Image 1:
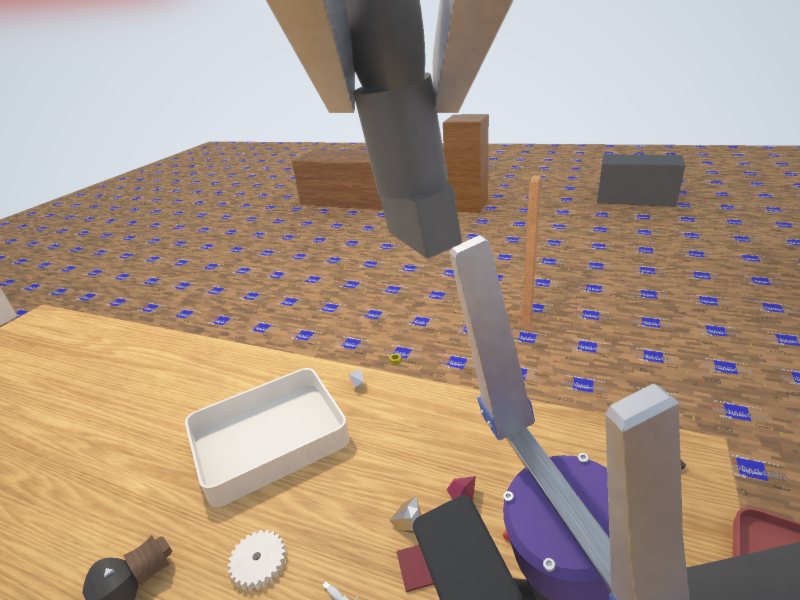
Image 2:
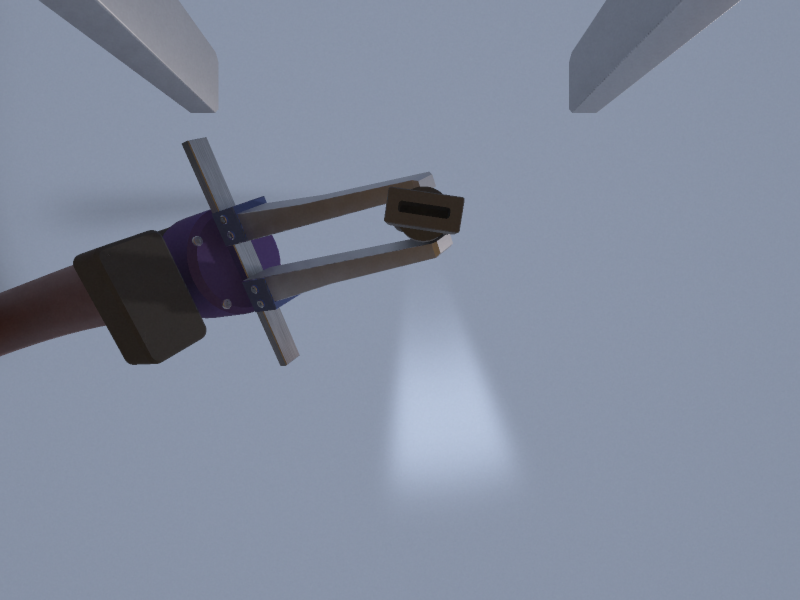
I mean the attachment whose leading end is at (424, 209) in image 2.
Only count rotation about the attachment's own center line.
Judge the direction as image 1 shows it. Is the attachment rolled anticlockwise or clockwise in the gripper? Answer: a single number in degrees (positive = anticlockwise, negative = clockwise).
+26.7
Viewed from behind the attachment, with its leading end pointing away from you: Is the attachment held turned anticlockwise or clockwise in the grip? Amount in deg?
anticlockwise, 26.7°
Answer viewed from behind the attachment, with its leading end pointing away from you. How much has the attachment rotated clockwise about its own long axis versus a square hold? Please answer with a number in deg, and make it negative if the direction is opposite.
-26.7
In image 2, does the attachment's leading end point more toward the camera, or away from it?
toward
